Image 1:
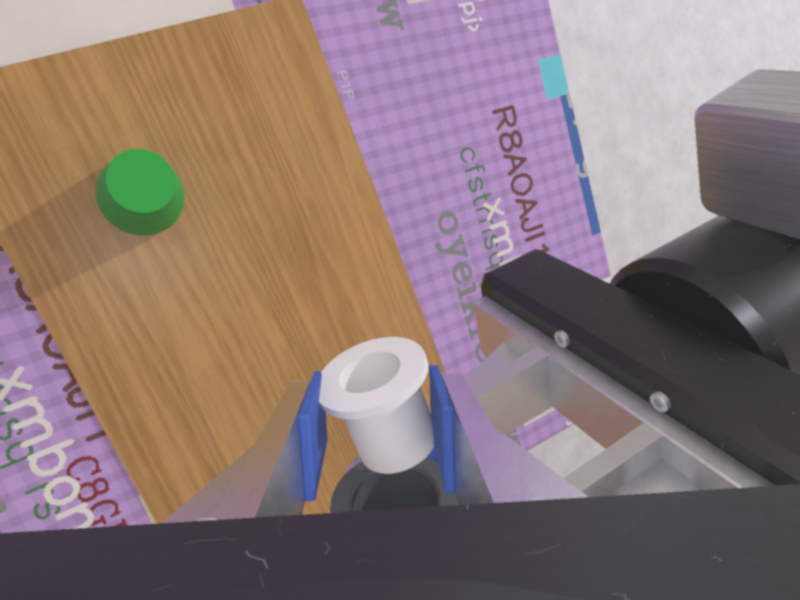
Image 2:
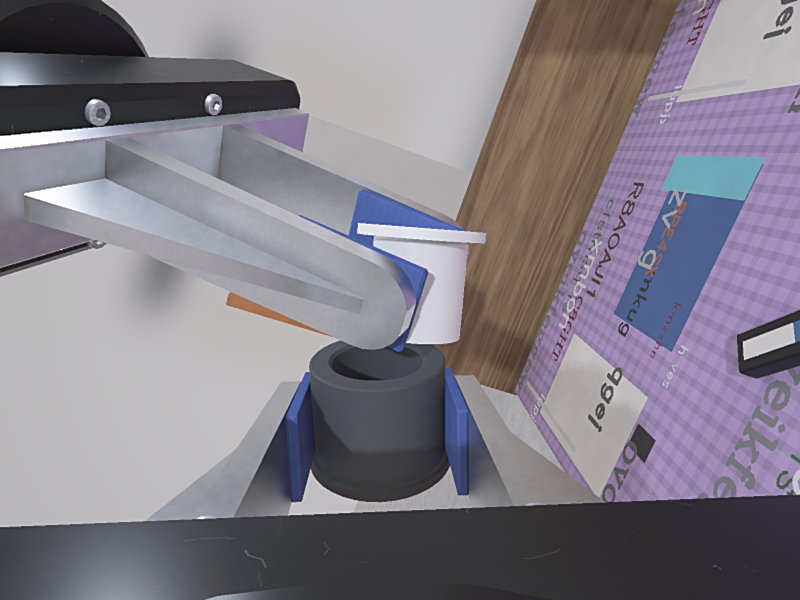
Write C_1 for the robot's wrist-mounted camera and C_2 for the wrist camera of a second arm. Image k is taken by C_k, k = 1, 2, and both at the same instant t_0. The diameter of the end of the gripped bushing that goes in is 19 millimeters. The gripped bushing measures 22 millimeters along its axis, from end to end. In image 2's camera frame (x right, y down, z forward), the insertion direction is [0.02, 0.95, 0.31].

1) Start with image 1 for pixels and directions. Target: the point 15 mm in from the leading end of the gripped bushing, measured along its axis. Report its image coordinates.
(378, 394)

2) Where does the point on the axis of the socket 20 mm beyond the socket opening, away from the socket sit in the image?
(385, 432)

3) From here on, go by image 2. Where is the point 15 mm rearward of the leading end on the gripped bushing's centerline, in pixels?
(419, 261)

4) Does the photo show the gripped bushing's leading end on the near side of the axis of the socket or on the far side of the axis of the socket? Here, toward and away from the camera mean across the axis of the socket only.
near side

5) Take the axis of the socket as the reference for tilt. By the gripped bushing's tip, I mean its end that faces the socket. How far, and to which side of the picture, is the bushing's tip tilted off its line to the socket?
6° to the left

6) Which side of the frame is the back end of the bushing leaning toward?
Right

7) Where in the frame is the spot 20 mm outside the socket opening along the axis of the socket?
(374, 271)

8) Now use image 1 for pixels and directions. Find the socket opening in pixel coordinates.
(394, 497)

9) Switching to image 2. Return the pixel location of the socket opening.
(377, 358)

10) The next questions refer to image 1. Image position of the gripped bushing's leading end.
(398, 442)

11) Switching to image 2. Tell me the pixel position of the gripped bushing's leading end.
(413, 333)

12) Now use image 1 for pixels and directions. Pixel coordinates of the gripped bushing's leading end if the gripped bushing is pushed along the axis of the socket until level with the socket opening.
(400, 466)

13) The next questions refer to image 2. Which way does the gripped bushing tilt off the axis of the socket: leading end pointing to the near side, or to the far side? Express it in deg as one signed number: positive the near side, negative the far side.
10

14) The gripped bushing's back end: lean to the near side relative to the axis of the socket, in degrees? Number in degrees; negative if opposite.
-10

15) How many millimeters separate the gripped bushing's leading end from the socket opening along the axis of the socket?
8.0 mm

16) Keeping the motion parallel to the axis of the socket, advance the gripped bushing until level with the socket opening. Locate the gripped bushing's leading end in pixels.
(413, 369)

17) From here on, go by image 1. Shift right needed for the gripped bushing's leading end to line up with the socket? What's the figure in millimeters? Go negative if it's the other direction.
-2.5

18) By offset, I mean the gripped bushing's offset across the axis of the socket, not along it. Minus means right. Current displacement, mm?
-2.5 mm

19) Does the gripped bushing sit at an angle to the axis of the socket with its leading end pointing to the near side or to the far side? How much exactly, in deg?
1° to the near side
